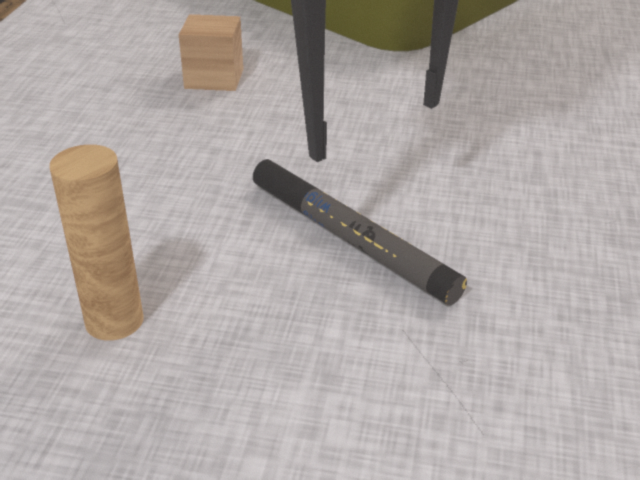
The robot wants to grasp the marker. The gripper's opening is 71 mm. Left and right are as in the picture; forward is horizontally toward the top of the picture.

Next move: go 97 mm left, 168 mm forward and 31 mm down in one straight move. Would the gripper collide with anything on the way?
No.
